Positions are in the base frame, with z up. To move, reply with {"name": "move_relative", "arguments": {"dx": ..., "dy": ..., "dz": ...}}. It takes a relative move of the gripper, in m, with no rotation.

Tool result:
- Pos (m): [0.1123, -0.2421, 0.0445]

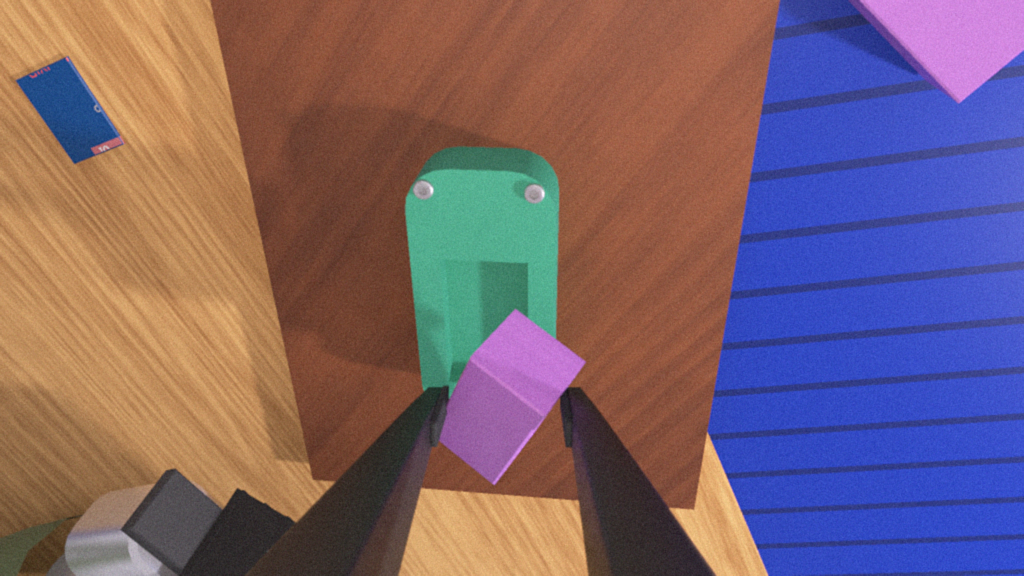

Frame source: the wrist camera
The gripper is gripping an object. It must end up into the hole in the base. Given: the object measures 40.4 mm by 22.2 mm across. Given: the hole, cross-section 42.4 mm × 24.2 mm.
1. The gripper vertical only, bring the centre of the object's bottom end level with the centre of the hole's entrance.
{"name": "move_relative", "arguments": {"dx": 0.0000, "dy": 0.0000, "dz": -0.0135}}
